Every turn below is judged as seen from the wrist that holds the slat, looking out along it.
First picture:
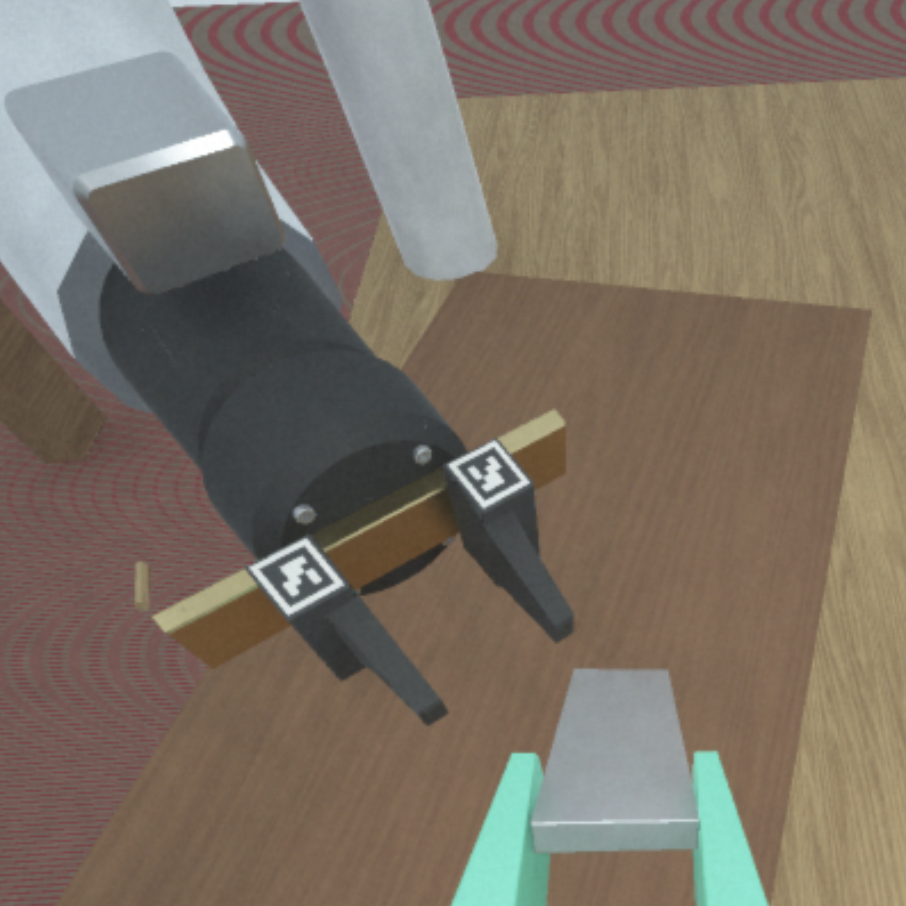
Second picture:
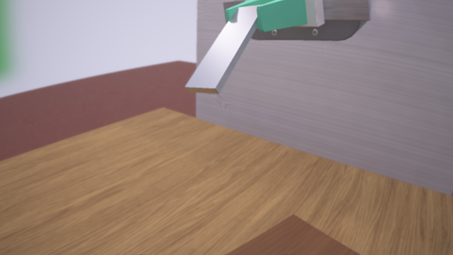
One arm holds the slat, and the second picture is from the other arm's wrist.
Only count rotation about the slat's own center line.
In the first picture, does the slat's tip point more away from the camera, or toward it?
Away
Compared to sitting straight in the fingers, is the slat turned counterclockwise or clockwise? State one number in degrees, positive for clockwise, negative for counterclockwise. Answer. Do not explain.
+1
